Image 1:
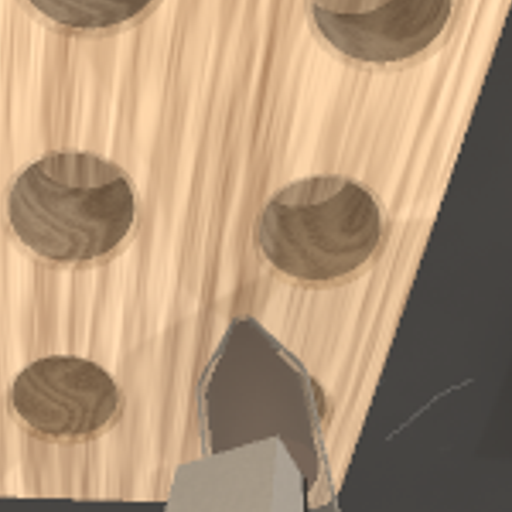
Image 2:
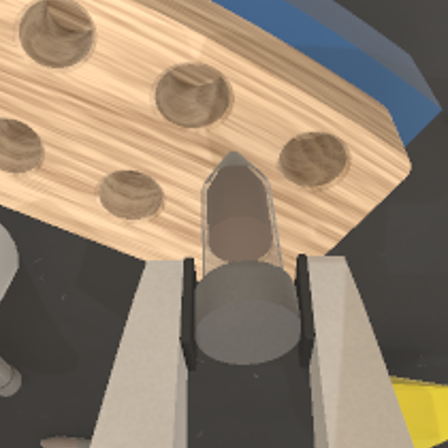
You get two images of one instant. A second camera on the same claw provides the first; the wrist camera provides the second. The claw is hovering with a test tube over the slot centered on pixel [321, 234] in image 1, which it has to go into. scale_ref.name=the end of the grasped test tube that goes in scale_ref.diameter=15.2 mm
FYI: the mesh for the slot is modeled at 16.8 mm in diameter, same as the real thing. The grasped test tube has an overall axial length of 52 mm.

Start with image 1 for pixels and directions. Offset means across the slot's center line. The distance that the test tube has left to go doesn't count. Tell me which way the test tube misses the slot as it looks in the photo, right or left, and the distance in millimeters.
Left, 13.0 millimeters
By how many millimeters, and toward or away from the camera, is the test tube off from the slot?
12.3 mm away from the camera.
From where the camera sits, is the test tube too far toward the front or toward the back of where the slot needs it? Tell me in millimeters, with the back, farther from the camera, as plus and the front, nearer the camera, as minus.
+12.3 mm
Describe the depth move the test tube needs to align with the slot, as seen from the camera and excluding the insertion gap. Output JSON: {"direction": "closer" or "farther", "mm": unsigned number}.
{"direction": "closer", "mm": 12.3}
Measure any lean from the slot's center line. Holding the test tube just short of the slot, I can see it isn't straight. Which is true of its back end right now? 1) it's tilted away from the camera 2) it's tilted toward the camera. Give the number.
1
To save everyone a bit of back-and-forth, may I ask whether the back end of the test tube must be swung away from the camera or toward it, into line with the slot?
Toward
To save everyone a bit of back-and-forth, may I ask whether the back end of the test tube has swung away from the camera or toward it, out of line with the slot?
Away
